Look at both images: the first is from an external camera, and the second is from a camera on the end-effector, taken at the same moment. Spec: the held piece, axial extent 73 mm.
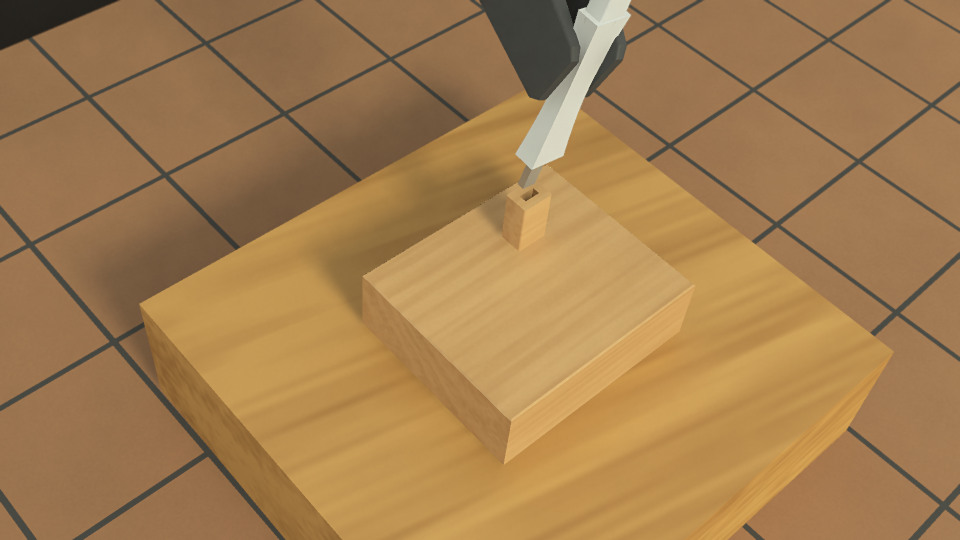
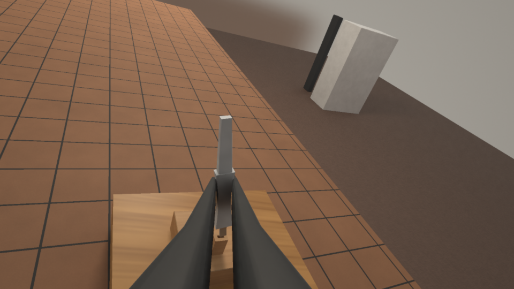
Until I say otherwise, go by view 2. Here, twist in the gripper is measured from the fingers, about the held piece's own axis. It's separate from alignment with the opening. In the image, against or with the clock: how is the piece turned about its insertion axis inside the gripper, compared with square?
against the clock
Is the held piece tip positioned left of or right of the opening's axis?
right
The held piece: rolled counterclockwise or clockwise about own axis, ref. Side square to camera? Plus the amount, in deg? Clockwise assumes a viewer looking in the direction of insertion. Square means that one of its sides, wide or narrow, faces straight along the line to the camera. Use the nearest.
Unclear from this view: somewhere between 9 degrees clockwise and 37 degrees counterclockwise. I'd look again from closer, or from another side.
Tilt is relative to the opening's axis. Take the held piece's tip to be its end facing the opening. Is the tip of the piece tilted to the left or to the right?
The tip is tilted to the right.
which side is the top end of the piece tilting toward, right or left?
left
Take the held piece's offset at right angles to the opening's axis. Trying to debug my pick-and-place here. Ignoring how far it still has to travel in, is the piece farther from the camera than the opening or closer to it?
Closer
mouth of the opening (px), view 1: (529, 194)
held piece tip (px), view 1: (526, 183)
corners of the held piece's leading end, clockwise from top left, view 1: (517, 184), (529, 178), (534, 183), (522, 189)
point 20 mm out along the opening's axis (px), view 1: (540, 124)
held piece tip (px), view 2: (222, 235)
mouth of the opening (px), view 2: (220, 236)
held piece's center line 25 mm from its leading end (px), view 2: (223, 201)
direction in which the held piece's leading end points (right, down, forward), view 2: [-0.08, 0.87, 0.49]
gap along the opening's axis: 2.5 mm
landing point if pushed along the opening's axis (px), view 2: (221, 238)
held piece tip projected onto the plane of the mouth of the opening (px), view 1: (524, 192)
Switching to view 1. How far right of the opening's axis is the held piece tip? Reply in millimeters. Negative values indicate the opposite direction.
-1.0
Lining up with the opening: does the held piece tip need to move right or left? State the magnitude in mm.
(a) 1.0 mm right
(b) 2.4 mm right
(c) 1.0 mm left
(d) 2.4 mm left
a
